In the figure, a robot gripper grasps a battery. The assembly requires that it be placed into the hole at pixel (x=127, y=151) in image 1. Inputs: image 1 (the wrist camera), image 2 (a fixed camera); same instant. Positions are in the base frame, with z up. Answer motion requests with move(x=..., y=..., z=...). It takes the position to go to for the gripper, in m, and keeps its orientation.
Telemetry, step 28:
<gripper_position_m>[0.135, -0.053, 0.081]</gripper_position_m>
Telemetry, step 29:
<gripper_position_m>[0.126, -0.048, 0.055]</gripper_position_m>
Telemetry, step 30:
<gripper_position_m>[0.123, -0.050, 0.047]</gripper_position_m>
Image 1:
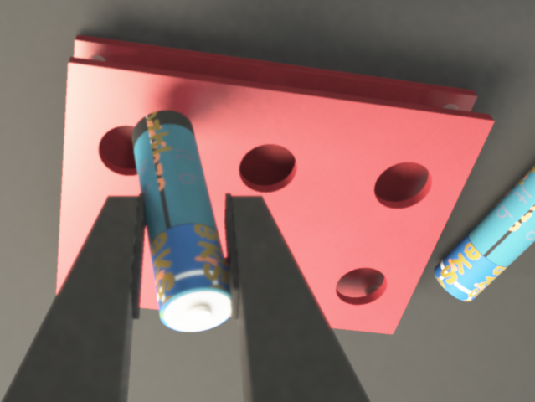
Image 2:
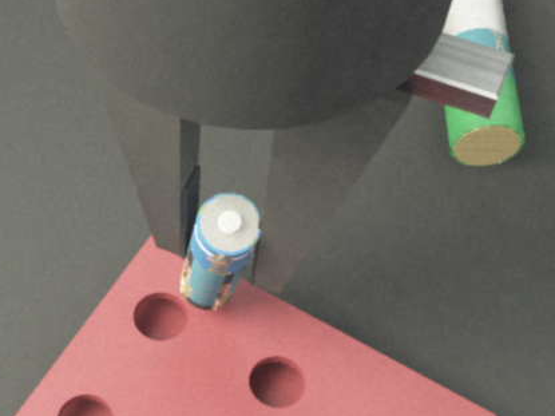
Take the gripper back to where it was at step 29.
move(x=0.126, y=-0.048, z=0.055)
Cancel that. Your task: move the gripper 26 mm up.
move(x=0.123, y=-0.050, z=0.073)
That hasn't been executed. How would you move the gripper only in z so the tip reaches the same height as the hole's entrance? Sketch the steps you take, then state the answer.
Now at [0.123, -0.050, 0.047]
Move by [0.000, 0.000, -0.008]
x: 0.123 + 0.000 = 0.123
y: -0.050 + 0.000 = -0.050
z: 0.047 - 0.008 = 0.039
So: move(x=0.123, y=-0.050, z=0.039)
